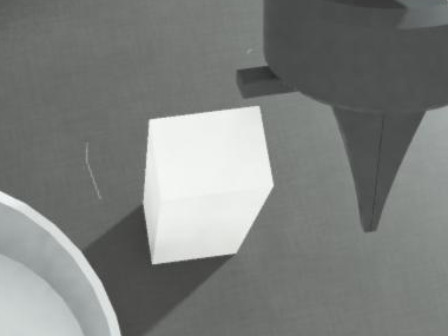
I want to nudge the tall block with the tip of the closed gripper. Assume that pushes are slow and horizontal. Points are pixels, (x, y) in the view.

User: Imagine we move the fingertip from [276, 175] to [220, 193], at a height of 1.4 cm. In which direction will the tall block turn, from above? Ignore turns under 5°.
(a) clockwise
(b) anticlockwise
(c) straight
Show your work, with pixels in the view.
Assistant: In the view, it goes mostly left.
The center of mass is at [198, 195]. Projected to the push's height, it's at [191, 220].
The push's line passes above the center of mass.
Pushing left, above the center of mass, turns it counterclockwise.
Answer: b
